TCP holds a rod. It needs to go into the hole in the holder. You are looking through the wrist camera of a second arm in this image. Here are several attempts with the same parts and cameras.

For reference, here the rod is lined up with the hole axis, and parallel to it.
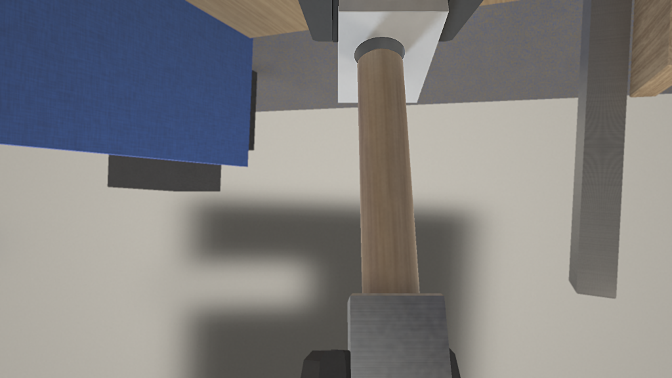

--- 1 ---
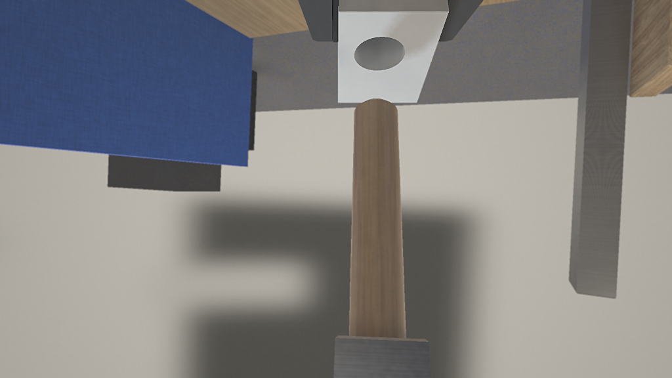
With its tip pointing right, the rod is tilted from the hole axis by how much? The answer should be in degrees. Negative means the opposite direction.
+2

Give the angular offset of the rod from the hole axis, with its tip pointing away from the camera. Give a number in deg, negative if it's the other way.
+6
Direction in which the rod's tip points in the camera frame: [0.04, -0.90, 0.43]

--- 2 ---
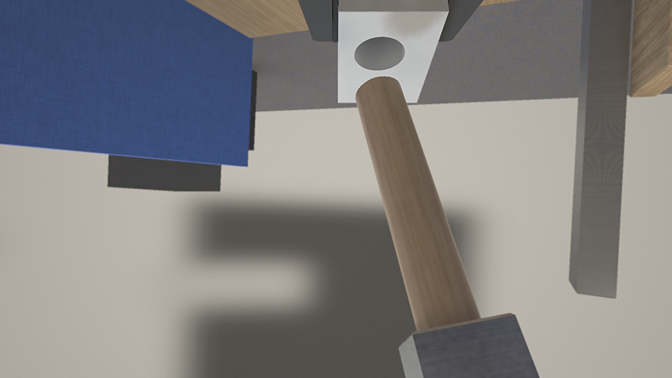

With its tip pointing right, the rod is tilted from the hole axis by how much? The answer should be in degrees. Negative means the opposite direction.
-11

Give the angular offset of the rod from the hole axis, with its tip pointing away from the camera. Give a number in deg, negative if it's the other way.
+7
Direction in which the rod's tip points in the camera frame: [-0.18, -0.86, 0.47]
